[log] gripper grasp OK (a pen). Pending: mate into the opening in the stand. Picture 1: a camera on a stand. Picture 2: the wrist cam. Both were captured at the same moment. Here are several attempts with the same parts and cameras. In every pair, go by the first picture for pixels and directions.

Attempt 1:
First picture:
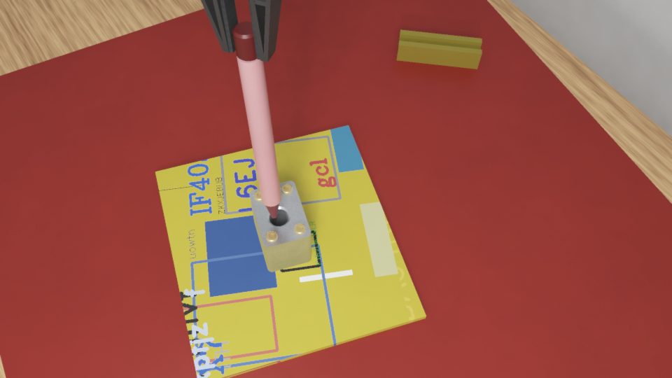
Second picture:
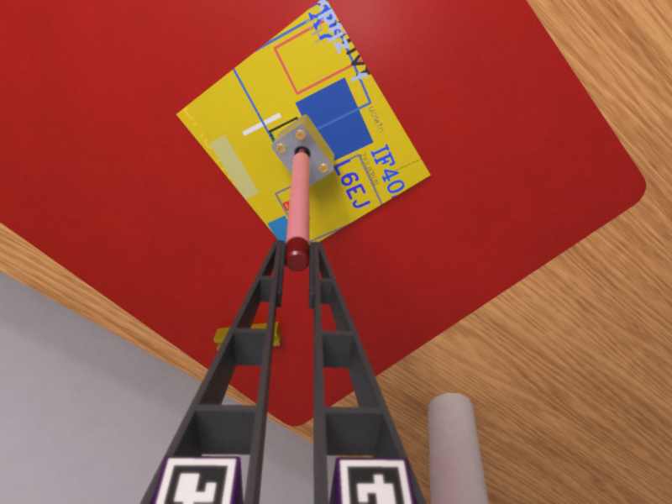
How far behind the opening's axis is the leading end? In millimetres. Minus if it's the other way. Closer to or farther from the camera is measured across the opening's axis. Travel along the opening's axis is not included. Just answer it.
-4.7
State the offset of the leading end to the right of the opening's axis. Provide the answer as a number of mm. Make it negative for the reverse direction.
-2.4
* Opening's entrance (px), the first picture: [278, 216]
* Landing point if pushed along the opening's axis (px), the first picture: [275, 224]
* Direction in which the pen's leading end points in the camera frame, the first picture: [0.02, 0.62, 0.79]

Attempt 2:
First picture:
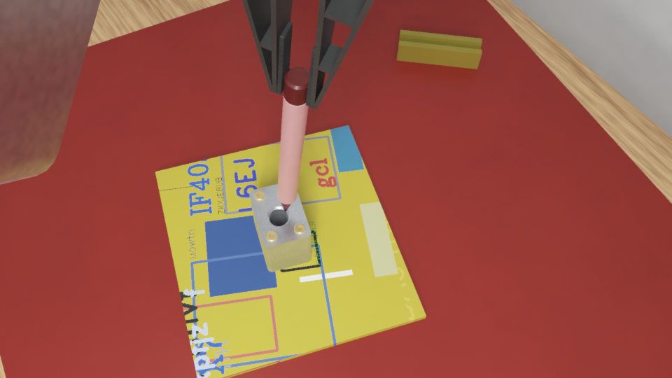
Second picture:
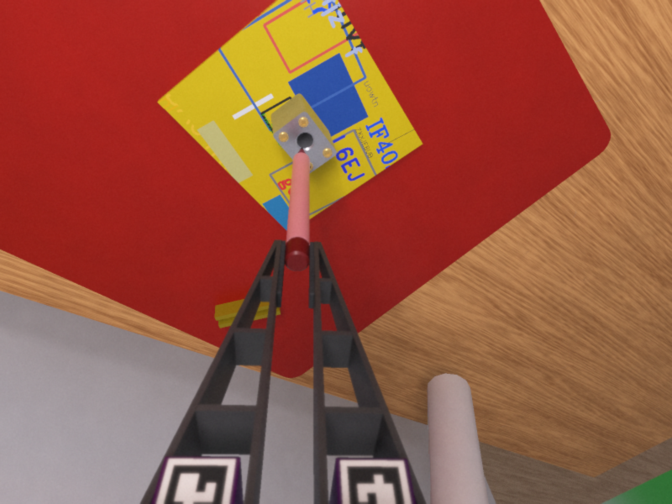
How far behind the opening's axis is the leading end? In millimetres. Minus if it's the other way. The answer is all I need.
+3.3
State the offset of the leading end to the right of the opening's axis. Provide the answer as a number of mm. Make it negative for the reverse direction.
+4.2
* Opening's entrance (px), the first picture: [278, 216]
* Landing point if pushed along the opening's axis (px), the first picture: [285, 210]
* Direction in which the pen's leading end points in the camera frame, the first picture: [-0.11, 0.41, 0.91]

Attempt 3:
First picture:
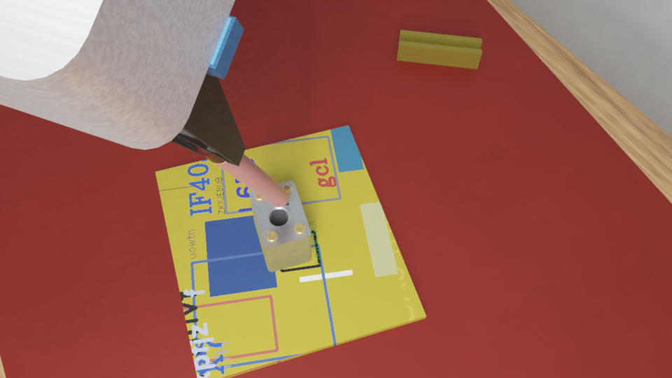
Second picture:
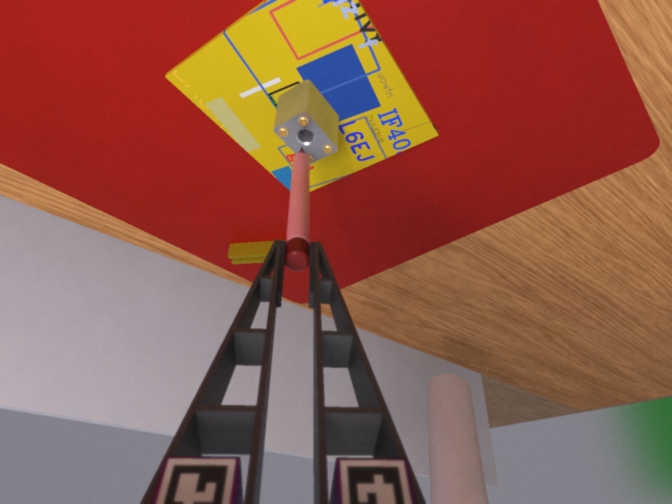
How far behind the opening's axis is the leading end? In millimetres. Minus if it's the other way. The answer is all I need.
+6.7
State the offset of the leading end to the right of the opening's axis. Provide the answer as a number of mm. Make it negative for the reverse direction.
+6.0
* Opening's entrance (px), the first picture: [278, 216]
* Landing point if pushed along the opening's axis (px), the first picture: [288, 205]
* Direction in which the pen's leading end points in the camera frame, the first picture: [0.16, 0.19, 0.97]

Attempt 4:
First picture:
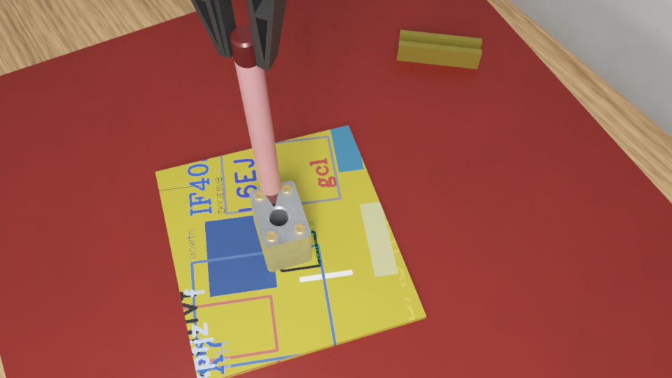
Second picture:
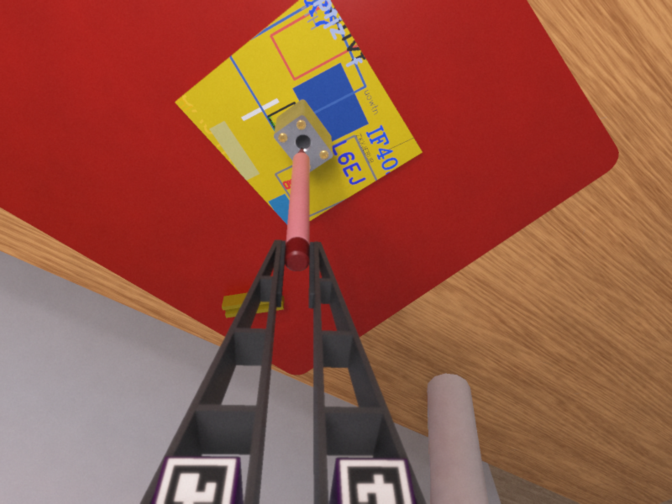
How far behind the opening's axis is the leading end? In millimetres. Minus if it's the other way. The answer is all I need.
-4.9
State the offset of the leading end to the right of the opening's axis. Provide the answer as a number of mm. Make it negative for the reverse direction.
-1.8
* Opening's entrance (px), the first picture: [278, 216]
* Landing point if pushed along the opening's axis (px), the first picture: [276, 224]
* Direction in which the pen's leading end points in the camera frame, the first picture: [0.00, 0.48, 0.88]

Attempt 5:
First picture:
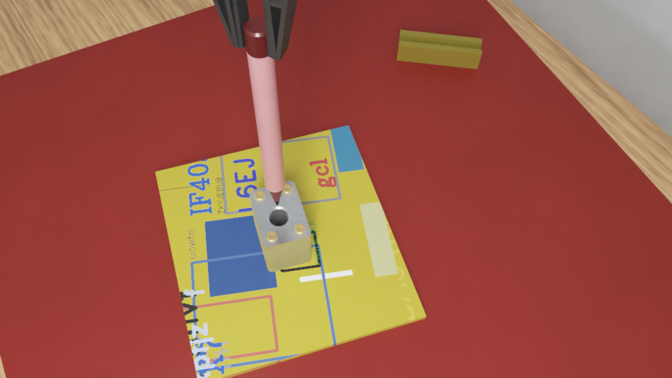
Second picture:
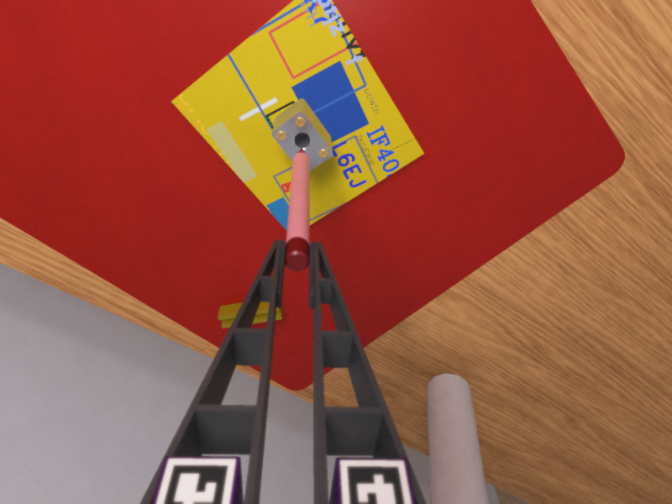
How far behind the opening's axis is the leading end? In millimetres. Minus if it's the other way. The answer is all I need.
0.0
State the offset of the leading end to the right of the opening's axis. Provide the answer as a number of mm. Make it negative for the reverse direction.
0.0
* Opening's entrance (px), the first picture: [278, 216]
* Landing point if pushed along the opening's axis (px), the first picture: [278, 216]
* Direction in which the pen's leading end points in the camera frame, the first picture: [-0.02, 0.52, 0.85]
